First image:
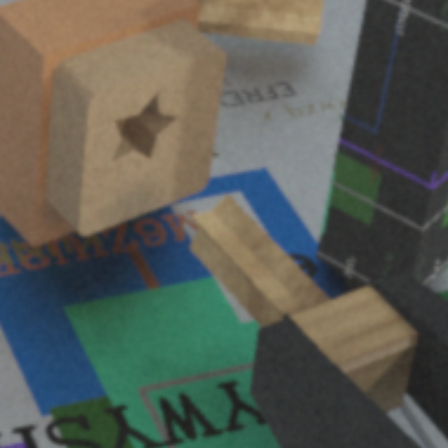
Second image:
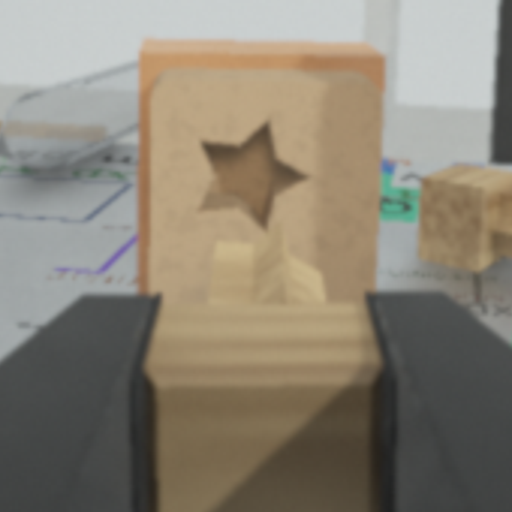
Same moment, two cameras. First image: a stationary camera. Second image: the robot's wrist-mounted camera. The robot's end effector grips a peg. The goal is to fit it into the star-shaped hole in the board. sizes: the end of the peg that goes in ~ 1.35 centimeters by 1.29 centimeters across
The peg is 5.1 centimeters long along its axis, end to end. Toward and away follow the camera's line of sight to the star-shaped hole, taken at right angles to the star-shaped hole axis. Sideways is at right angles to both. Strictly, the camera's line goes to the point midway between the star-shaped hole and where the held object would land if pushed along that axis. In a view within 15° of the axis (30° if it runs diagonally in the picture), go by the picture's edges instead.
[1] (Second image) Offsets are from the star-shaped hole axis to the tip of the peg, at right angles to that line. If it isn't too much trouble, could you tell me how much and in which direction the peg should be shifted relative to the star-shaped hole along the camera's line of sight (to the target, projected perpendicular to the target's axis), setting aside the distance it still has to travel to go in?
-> 6.1 mm toward the camera
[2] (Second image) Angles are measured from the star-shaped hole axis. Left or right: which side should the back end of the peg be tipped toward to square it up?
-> Right
